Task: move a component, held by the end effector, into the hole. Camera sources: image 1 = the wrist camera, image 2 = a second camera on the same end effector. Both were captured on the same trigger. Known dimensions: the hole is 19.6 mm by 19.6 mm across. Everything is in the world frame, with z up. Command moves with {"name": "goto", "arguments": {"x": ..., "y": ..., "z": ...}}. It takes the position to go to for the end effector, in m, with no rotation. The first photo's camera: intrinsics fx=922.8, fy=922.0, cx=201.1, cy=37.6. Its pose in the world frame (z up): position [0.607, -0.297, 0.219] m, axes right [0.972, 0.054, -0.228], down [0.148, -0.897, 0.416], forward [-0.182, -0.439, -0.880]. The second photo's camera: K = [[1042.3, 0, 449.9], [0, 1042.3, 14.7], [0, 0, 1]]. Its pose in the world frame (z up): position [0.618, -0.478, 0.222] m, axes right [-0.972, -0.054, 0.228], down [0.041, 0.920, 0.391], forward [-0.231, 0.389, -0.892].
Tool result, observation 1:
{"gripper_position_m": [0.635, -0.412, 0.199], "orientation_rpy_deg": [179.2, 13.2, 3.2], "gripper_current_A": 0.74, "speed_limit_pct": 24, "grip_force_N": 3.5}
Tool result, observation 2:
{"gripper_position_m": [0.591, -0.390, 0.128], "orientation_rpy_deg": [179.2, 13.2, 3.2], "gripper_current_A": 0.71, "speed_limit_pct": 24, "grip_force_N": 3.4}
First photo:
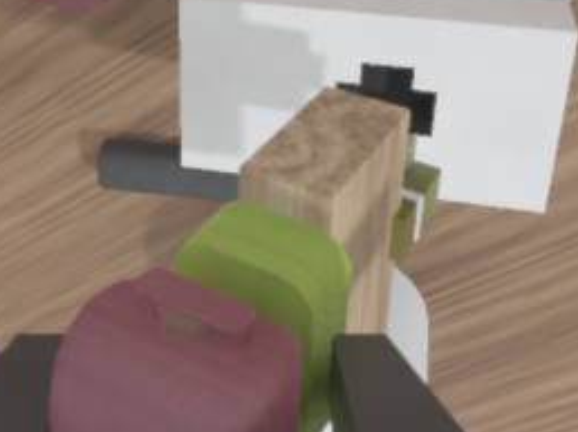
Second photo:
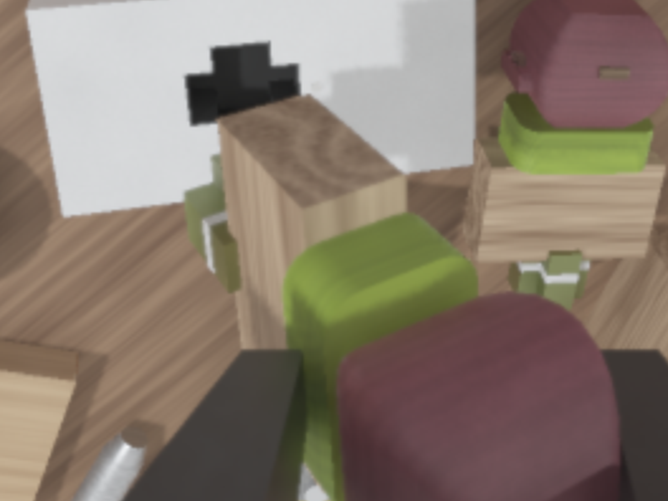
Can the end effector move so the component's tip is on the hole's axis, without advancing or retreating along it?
{"name": "goto", "arguments": {"x": 0.589, "y": -0.393, "z": 0.128}}

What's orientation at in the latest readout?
[179.2, 13.2, 3.2]
